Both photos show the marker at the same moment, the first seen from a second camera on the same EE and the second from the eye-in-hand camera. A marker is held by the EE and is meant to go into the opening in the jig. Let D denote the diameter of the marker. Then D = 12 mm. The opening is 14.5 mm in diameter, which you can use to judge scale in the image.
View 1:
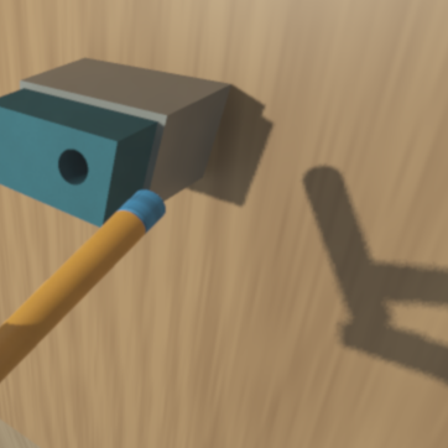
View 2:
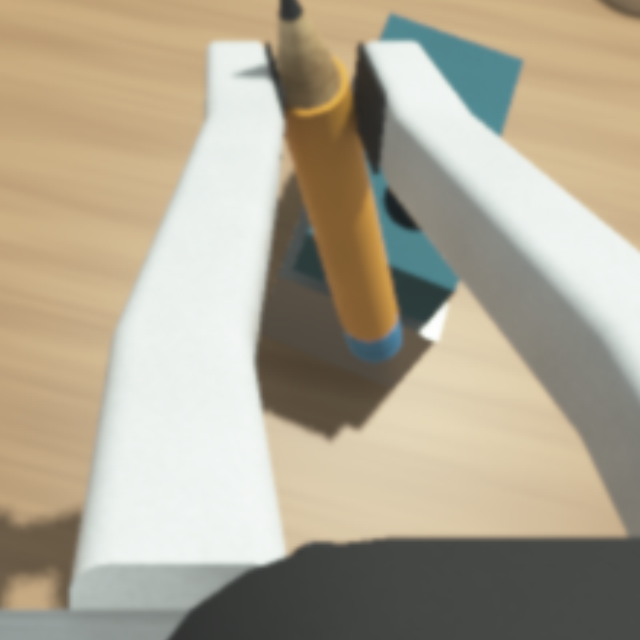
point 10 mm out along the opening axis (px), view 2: (423, 186)
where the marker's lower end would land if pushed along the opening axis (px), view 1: (159, 197)
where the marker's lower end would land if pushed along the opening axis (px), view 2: (369, 344)
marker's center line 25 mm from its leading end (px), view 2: (361, 288)
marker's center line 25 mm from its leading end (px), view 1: (105, 248)
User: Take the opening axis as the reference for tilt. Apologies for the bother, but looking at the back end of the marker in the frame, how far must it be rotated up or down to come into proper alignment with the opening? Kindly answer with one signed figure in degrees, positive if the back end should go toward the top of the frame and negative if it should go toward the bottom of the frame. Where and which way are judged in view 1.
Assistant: +13.1°
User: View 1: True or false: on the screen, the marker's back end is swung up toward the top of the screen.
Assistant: False
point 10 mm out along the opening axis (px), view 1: (56, 175)
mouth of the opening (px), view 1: (72, 167)
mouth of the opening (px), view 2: (413, 203)
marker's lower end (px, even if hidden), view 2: (374, 337)
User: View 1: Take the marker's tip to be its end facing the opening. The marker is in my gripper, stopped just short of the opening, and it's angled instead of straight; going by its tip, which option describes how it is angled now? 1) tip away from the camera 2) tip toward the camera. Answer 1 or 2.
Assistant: 2
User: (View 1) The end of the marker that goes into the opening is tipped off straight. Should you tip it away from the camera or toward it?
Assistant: away
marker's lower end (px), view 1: (151, 202)
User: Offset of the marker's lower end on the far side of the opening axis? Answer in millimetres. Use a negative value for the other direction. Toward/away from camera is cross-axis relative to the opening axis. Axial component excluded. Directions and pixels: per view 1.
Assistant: -27.2
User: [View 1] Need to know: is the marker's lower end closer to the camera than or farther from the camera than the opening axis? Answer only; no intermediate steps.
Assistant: closer
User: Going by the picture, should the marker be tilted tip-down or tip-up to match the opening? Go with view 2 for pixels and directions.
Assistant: tip-up
